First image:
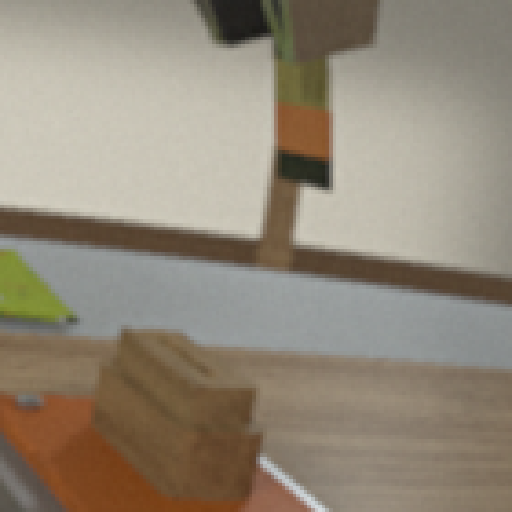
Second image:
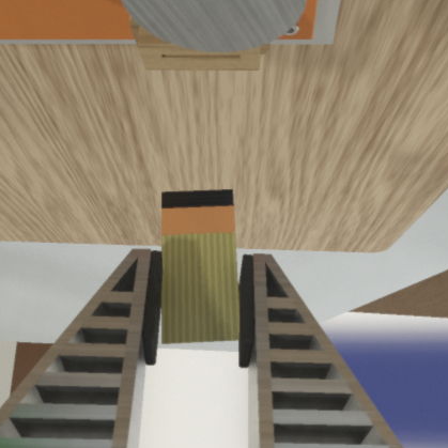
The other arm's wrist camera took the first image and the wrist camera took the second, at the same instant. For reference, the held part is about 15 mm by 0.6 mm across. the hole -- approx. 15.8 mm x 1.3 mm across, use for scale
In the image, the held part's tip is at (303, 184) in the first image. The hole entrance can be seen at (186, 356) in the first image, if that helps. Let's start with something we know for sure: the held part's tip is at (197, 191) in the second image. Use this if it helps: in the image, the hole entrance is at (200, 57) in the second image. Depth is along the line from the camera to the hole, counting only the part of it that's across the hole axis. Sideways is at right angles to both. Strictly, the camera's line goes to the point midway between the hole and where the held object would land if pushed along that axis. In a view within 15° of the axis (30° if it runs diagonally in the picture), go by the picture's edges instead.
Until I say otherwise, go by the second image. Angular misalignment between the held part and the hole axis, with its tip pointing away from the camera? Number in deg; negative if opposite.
+8

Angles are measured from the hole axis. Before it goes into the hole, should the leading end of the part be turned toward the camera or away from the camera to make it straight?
toward

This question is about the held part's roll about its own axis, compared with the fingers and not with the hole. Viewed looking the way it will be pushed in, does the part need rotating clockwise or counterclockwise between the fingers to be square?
clockwise

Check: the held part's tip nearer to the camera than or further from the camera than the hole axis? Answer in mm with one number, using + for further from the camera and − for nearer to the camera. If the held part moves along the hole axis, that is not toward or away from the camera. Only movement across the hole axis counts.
+13

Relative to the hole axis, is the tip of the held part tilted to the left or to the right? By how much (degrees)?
Left, 4°

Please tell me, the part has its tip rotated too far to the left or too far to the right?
Too far to the left.

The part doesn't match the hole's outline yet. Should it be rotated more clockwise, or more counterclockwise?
It should be rotated more counterclockwise.

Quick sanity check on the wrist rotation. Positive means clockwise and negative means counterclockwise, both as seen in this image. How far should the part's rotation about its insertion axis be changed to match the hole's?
-3°
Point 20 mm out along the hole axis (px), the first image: (210, 204)
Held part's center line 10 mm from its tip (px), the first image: (302, 106)
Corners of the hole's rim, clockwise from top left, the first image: (157, 337), (165, 338), (217, 376), (208, 376)
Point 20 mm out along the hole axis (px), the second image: (195, 147)
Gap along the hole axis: 24 mm
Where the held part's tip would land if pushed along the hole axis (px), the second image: (202, 91)
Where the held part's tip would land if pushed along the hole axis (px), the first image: (273, 362)

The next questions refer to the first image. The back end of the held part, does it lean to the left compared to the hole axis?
Yes
